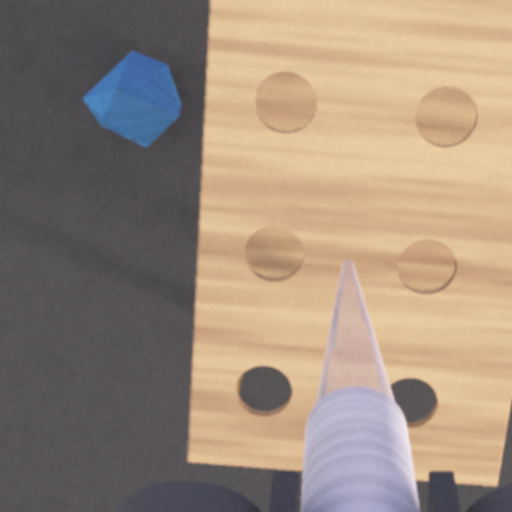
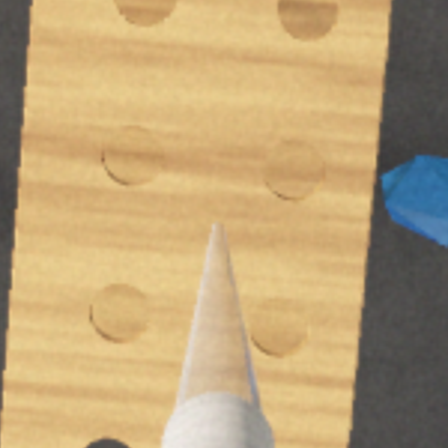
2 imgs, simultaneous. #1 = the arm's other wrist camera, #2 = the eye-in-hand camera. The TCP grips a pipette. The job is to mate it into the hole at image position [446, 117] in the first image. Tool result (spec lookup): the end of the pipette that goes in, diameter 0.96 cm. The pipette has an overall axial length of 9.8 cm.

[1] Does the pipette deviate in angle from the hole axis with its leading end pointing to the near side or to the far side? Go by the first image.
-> Far side

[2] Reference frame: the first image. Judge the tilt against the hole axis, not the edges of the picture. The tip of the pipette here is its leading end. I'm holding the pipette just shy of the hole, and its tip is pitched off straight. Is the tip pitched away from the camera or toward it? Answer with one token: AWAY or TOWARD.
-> AWAY

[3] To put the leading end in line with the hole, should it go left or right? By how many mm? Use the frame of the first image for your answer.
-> Right, 21.5 mm

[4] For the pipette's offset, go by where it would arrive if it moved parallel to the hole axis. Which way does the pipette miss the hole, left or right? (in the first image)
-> left
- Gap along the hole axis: 16.3 mm
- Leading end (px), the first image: (347, 265)
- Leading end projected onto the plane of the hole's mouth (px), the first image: (346, 232)

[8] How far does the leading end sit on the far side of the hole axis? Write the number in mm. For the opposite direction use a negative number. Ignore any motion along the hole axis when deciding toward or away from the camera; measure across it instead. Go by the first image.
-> 16.4

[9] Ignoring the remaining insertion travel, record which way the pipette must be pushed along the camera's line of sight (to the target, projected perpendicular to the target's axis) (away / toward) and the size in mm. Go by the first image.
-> Toward, 16.4 mm
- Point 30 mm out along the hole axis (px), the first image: (470, 161)
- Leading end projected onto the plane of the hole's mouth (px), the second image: (218, 194)

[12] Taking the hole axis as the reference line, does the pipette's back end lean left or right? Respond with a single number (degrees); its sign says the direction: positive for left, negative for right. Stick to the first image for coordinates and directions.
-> -1
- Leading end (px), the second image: (218, 228)
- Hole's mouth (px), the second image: (120, 313)
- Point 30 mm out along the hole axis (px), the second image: (98, 409)
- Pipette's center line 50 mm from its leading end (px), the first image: (355, 416)
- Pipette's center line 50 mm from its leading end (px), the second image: (218, 423)
